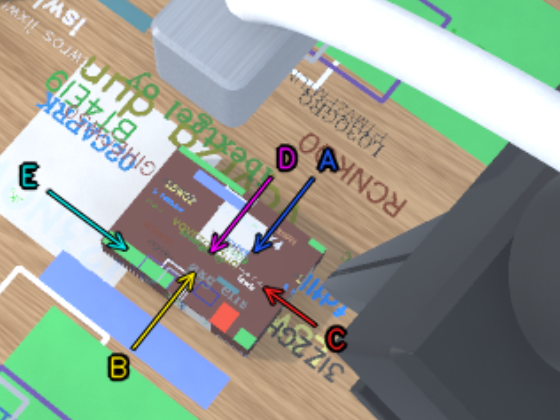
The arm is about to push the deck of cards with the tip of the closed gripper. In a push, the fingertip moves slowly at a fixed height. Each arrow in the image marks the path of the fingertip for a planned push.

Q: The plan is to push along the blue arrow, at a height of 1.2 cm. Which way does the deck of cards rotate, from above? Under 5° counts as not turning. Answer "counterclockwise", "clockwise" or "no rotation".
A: clockwise
